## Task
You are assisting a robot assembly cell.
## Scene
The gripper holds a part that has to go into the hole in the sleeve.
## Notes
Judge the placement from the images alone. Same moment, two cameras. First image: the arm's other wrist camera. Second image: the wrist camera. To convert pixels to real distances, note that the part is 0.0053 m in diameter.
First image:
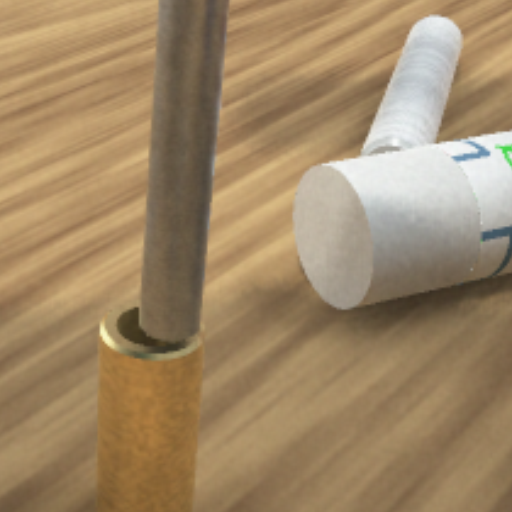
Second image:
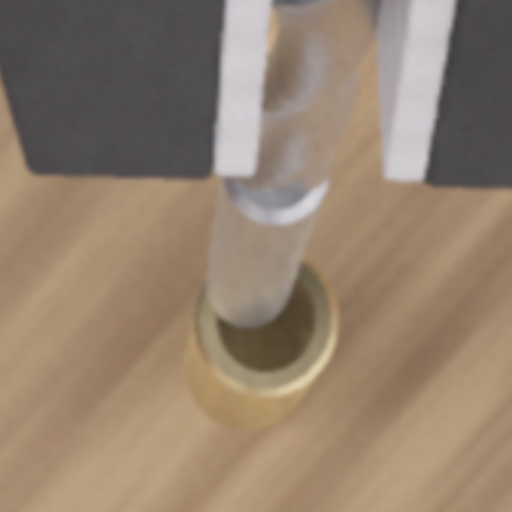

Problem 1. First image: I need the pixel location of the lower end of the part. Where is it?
(168, 327)
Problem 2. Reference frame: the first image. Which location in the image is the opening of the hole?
(152, 325)
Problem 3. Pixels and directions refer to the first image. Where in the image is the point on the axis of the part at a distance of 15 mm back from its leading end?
(180, 172)
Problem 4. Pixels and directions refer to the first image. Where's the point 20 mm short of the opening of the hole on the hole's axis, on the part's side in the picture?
(162, 116)
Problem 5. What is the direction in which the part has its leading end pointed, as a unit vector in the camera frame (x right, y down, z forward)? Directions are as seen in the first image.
[-0.05, 0.88, 0.47]
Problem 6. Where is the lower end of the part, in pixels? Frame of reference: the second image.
(248, 285)
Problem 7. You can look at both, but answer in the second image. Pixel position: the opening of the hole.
(266, 320)
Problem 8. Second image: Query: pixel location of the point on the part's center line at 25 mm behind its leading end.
(269, 195)
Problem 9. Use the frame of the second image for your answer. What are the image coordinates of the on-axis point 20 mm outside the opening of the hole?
(291, 262)
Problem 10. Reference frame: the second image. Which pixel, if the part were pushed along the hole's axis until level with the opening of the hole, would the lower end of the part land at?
(247, 288)
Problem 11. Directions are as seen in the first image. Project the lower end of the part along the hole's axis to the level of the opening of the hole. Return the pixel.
(168, 338)
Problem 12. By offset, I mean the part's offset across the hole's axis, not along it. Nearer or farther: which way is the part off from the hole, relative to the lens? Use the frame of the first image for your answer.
Nearer
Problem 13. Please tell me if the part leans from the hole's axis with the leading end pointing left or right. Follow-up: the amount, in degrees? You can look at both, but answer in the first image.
Left, 1.0°
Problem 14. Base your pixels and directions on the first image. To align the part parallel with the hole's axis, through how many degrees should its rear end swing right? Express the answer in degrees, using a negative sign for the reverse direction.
-1.0
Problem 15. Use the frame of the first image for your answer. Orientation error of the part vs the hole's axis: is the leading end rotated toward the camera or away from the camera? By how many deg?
Away, 0.3°
